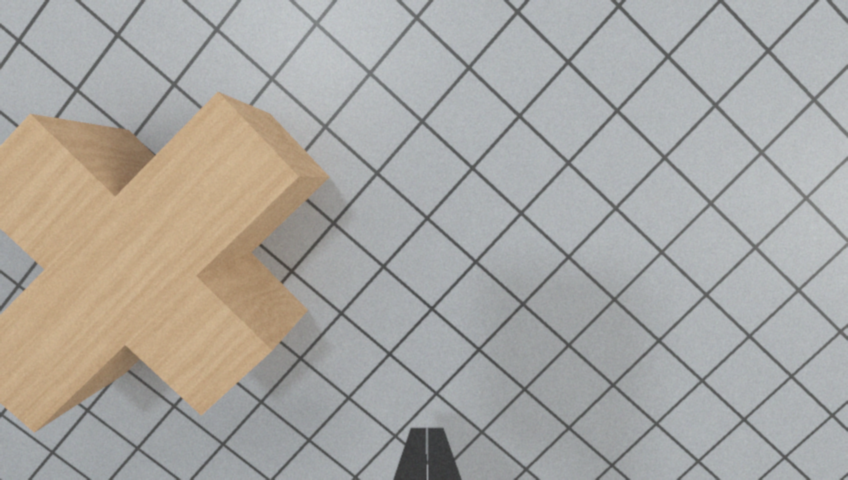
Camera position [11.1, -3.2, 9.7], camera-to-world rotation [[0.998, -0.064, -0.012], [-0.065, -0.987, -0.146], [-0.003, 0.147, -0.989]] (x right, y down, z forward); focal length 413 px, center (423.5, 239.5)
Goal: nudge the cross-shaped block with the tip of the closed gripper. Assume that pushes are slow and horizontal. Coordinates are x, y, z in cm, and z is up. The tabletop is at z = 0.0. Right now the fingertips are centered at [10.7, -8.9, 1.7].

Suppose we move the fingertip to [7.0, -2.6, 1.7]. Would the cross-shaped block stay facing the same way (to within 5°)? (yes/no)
no
